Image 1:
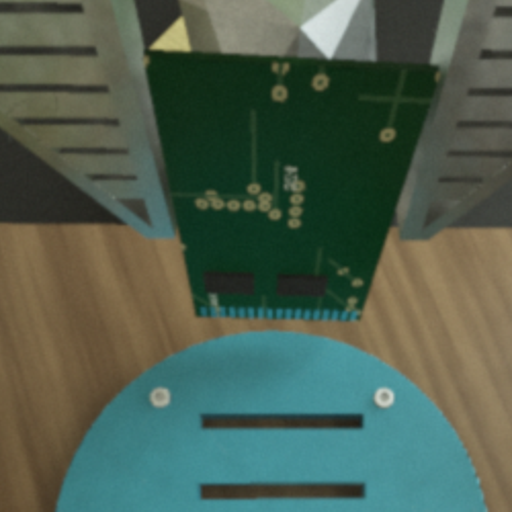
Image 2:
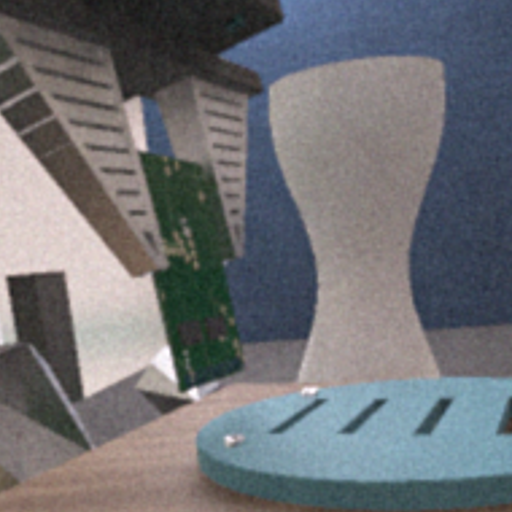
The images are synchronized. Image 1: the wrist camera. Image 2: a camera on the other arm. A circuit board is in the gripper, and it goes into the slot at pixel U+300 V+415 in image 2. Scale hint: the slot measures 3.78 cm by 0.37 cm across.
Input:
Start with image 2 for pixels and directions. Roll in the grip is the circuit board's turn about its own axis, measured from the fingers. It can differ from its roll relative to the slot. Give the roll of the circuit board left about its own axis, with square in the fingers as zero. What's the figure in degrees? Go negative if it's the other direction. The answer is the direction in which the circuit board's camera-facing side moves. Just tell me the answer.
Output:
-0.4

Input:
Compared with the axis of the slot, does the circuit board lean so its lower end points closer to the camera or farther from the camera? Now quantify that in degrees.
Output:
closer, 4.8°

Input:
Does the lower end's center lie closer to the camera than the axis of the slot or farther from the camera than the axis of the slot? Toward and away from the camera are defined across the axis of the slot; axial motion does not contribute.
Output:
farther

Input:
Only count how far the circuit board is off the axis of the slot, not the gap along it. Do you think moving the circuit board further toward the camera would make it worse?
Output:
No

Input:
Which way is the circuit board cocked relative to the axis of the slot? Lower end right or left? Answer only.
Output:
right

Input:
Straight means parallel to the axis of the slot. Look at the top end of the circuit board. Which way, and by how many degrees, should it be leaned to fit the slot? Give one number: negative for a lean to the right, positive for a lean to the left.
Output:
-7.2°

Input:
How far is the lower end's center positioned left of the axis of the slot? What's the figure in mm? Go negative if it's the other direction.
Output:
19.9

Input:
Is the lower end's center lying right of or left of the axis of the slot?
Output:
left
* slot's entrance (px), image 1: [281, 421]
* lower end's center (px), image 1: [278, 316]
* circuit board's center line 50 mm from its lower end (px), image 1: [292, 87]
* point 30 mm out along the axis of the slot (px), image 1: [283, 379]
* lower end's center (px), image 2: [215, 380]
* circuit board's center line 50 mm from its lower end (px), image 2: [168, 171]
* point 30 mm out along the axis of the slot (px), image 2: [291, 287]
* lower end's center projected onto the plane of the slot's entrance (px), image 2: [219, 416]
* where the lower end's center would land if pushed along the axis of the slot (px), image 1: [278, 333]
